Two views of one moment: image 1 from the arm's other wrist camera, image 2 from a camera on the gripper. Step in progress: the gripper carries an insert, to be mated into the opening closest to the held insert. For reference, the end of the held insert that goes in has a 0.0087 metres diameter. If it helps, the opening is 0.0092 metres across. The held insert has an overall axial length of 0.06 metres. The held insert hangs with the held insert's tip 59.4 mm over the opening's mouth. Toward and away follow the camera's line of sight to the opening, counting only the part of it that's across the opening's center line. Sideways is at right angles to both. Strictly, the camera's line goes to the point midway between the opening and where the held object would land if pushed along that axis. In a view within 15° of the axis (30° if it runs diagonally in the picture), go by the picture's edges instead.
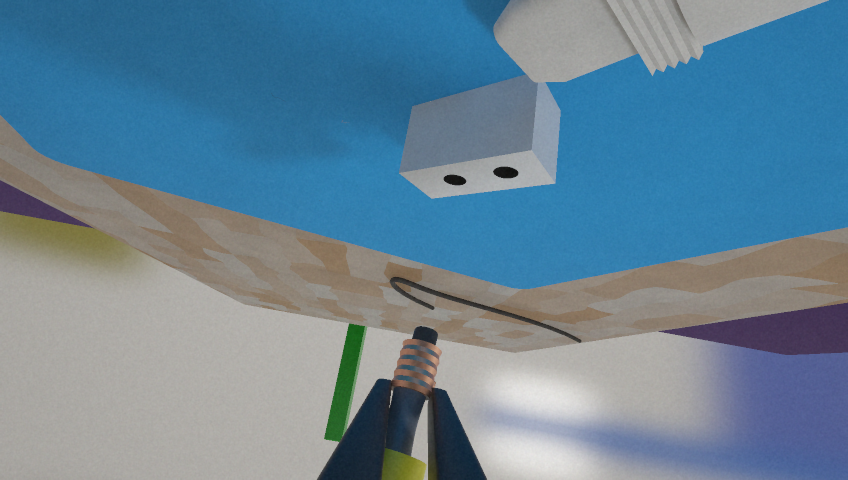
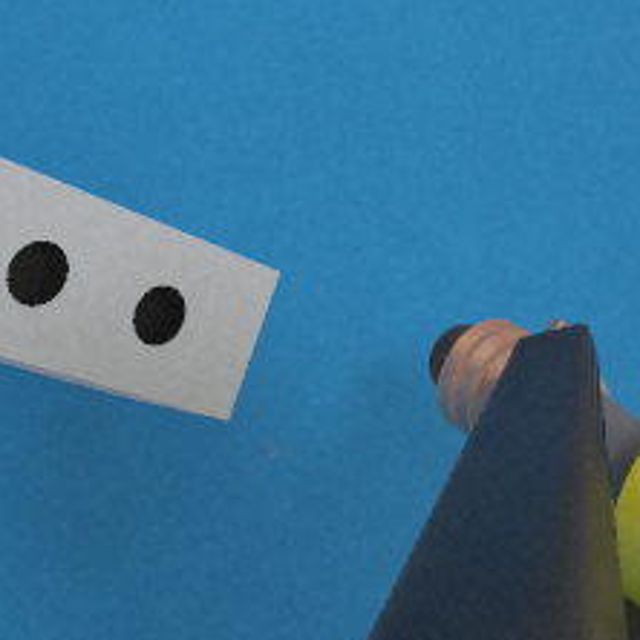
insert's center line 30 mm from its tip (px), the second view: (613, 457)
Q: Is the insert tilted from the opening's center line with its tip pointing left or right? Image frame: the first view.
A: right
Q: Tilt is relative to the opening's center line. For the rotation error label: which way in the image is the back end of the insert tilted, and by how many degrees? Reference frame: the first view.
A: Left, 6°
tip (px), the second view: (455, 355)
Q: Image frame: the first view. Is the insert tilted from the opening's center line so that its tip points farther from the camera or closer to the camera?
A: farther
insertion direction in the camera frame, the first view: [0.16, -0.94, 0.31]
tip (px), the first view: (426, 331)
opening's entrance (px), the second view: (160, 315)
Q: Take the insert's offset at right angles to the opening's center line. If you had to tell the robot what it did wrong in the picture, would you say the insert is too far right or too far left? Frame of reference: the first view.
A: I'd say it's too far left.
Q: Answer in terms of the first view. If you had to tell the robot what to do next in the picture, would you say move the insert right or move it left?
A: I'd say move it right.
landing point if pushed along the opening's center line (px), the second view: (177, 312)
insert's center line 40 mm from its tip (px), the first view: (393, 451)
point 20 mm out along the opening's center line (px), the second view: (241, 328)
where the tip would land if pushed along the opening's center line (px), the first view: (450, 182)
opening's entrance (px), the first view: (454, 180)
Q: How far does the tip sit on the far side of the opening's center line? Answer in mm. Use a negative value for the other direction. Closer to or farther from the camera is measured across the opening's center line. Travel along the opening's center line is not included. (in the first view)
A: 2.6
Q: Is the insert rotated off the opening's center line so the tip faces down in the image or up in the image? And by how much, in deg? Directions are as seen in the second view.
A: up, 15°
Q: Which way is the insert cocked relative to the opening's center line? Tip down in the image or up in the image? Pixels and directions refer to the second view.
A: up
